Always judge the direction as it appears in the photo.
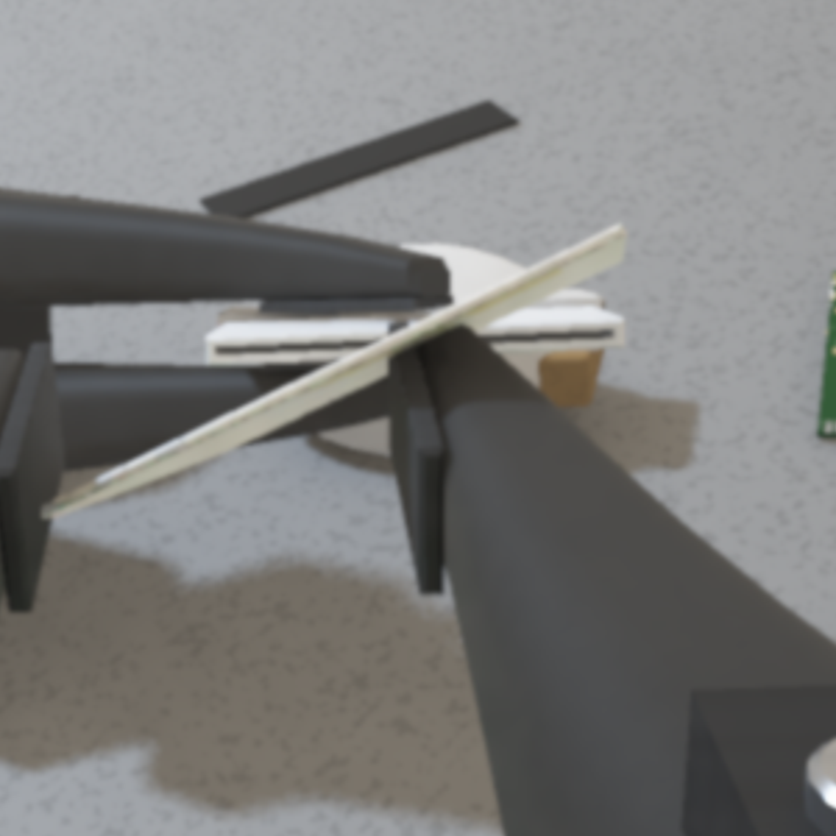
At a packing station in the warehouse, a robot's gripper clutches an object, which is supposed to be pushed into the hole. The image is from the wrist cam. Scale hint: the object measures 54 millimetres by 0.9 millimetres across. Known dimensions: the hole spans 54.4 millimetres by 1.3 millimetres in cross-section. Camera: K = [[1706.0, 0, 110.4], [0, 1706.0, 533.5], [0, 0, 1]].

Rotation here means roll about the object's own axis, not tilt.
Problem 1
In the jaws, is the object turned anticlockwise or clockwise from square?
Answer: anticlockwise
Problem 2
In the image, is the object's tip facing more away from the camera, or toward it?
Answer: away
